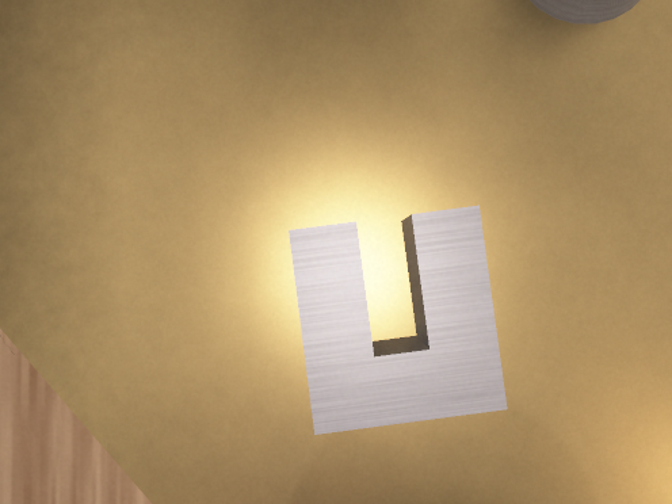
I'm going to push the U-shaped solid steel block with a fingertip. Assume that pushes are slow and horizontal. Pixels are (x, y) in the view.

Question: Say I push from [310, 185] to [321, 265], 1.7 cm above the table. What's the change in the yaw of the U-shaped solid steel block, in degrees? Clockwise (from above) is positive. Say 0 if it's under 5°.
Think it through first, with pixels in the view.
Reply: In the view, it goes mostly down.
The center of mass is at [394, 321].
The push's line passes left of the center of mass.
Pushing down, left of the center of mass, turns it counterclockwise.
Answer: -12
